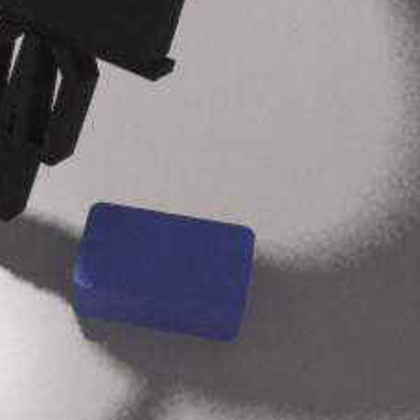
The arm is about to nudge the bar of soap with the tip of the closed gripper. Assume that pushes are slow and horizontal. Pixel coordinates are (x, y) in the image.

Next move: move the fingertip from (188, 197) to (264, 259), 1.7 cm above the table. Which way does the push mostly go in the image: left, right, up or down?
right

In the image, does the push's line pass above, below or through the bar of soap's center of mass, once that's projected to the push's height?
Above it

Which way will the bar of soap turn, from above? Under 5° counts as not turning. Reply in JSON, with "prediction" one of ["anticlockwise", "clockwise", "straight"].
{"prediction": "clockwise"}
